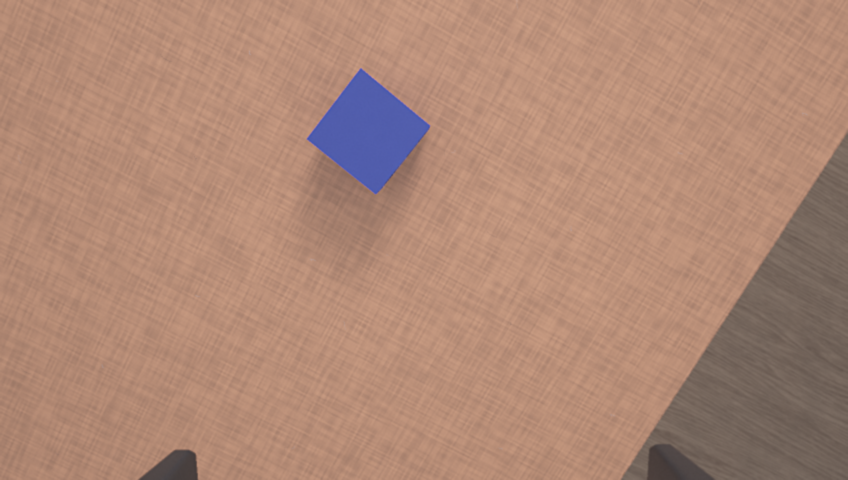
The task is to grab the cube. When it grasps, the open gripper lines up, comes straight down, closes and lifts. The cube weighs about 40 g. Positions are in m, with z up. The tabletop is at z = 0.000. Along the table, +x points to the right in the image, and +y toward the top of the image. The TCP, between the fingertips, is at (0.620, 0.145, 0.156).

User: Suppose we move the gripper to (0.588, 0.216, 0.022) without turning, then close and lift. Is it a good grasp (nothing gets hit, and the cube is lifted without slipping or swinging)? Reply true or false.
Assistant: true

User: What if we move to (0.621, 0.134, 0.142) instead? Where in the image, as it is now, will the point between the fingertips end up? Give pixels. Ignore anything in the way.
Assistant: (427, 478)
